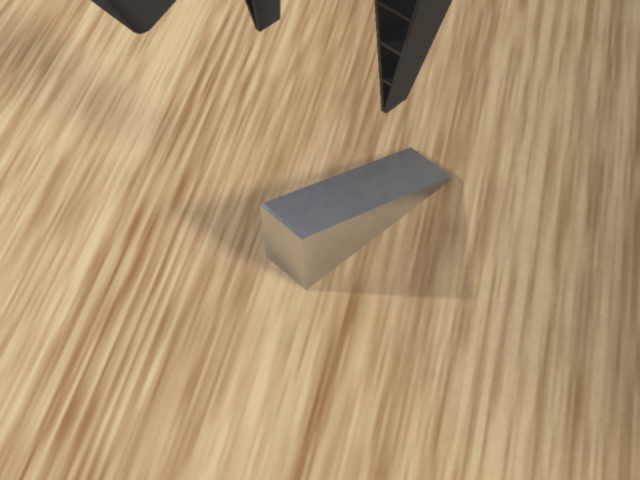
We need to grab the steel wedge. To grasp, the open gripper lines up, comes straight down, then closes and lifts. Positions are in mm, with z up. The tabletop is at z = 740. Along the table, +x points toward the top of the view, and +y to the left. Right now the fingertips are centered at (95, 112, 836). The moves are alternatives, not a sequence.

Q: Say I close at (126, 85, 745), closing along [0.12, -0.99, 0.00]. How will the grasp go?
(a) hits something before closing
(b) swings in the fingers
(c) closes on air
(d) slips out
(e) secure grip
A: d

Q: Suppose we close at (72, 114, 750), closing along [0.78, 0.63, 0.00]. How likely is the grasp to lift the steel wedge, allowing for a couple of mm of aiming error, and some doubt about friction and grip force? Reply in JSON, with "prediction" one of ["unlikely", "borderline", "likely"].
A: {"prediction": "likely"}

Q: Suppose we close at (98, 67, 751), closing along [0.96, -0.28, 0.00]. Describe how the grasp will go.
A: It slips out of the fingers as they lift.

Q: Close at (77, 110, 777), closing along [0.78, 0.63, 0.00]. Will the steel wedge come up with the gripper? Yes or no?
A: No

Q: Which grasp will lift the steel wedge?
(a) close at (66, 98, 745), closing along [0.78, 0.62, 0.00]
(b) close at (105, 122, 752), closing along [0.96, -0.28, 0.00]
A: (a)

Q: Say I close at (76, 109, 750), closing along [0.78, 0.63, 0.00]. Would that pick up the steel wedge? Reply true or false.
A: true

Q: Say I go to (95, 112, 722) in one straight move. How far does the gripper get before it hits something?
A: About 98 mm

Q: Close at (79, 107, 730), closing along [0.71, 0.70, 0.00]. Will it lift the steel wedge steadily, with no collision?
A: No

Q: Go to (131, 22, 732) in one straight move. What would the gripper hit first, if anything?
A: The table

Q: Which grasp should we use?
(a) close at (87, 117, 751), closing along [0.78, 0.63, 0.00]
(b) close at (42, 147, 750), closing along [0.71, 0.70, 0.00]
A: (a)
